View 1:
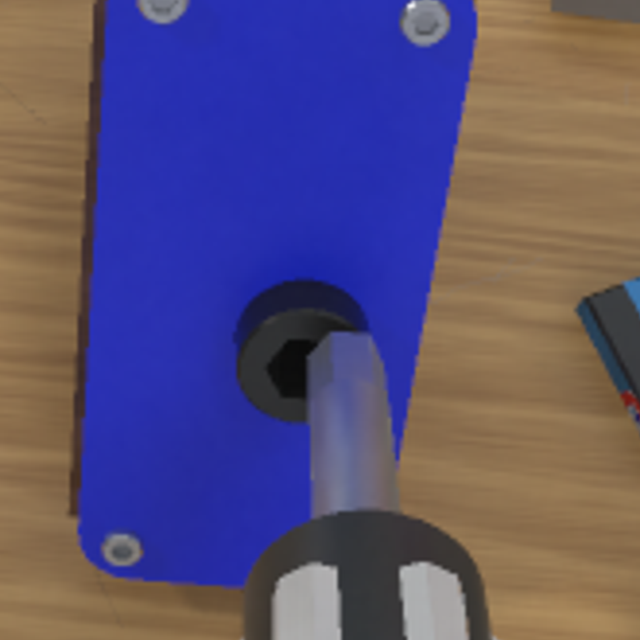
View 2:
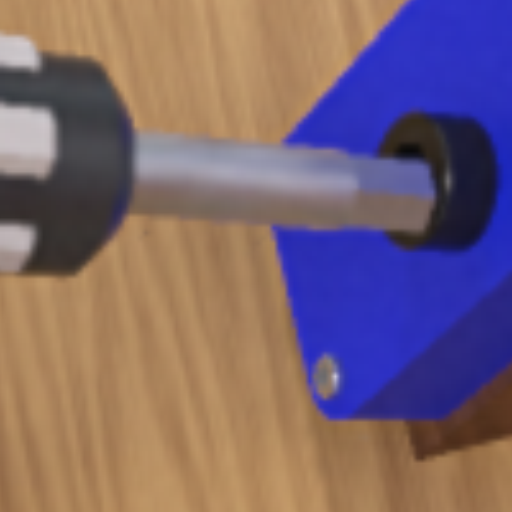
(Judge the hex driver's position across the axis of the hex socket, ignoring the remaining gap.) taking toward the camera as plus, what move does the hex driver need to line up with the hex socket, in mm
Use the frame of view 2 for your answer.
-4.5 mm
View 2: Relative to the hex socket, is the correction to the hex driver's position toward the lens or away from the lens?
Away from the lens
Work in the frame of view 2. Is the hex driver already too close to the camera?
Yes
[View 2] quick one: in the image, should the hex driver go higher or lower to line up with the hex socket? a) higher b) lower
a
